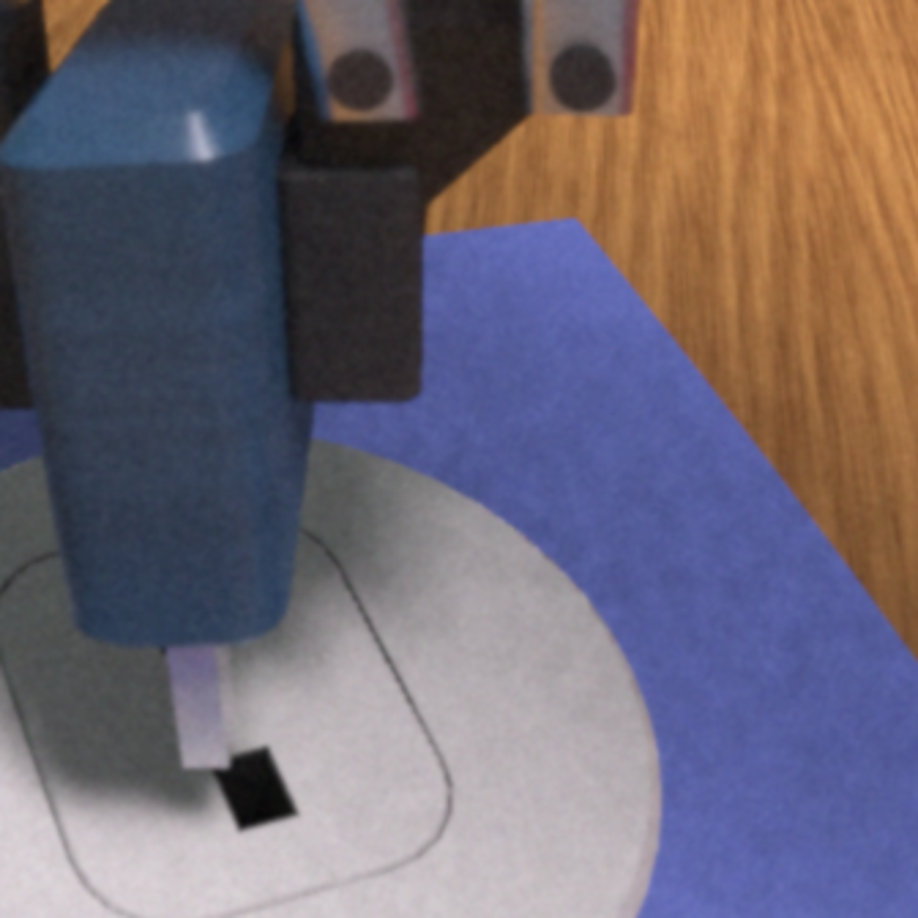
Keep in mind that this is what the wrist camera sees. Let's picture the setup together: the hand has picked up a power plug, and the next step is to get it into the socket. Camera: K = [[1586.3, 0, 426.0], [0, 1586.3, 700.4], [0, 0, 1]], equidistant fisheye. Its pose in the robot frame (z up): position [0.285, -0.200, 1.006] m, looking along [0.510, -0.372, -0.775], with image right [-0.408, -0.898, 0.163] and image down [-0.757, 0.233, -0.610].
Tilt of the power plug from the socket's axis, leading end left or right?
right
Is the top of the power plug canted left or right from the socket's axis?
left
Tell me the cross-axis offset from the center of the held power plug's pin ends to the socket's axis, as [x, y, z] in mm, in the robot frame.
[1.7, 0.0, 0.0]
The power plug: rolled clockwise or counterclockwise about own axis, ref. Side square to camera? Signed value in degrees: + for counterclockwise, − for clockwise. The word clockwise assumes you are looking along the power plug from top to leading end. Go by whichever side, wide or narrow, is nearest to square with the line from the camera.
-10
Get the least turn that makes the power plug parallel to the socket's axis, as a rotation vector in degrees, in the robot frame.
[4, -15, 0]
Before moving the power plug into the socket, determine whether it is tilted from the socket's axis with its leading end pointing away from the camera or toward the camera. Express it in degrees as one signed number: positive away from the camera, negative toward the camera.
-12
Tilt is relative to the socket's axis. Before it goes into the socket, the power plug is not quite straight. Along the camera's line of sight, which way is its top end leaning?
Away from the camera
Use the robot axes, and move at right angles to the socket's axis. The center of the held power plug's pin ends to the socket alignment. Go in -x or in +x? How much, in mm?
+x, 1.7 mm
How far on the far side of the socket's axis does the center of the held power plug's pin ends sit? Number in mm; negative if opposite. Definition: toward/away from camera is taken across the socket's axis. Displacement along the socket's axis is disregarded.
-1.5
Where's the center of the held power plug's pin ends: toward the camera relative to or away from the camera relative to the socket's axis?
toward
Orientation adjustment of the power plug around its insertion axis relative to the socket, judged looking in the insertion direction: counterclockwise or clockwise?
counterclockwise
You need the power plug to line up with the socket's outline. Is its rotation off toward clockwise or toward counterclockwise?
It's off toward clockwise.
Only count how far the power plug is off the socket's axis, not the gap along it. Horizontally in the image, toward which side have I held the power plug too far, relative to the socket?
The right.
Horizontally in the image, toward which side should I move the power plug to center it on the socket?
The left.
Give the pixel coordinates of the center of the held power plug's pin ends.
(223, 669)
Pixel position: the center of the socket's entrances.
(214, 699)
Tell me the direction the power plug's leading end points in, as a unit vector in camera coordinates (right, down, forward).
[0.01, 0.76, 0.65]
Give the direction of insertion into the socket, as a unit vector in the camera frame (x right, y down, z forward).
[-0.16, 0.61, 0.78]
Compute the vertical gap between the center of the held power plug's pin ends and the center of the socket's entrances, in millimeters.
6.7 mm
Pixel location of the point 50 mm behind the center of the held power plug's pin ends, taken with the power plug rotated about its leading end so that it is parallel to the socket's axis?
(274, 230)
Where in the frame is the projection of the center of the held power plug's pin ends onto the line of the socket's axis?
(218, 656)
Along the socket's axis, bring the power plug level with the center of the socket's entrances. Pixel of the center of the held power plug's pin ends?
(219, 712)
